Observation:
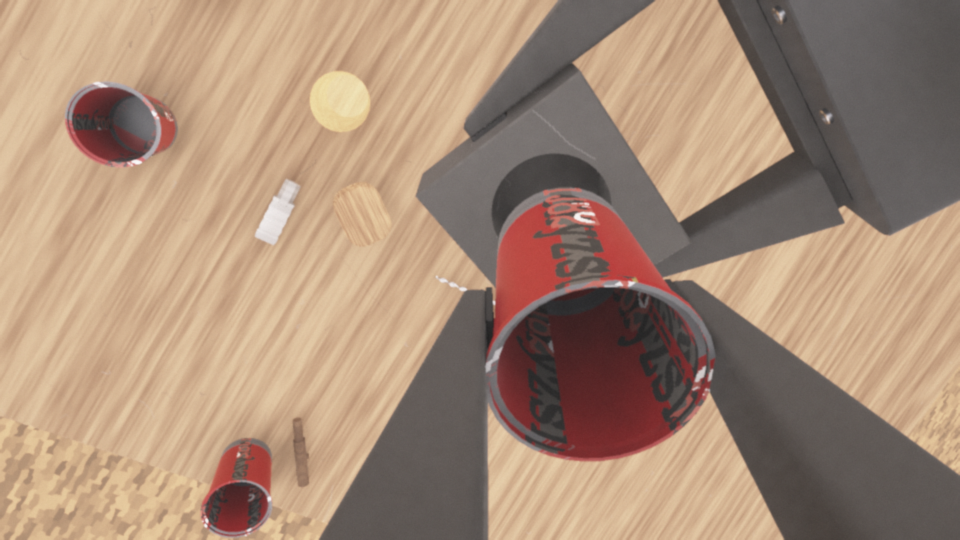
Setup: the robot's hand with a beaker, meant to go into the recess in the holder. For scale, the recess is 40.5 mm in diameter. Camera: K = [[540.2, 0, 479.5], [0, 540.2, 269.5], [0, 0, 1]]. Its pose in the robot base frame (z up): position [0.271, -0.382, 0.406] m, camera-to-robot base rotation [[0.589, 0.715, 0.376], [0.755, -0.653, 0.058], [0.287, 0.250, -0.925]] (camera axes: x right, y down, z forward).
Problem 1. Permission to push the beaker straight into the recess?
Yes. It's lined up and straight, so slide it straight in.
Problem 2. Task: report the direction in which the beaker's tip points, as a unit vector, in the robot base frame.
[0.00, 0.37, -0.93]
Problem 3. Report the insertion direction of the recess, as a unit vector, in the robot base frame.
[0.00, 0.37, -0.93]
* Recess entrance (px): (551, 212)
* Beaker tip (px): (561, 247)
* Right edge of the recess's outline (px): (610, 194)
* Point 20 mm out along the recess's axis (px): (558, 236)
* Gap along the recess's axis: 28 mm
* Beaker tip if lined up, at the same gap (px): (561, 247)
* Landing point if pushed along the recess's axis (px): (551, 212)
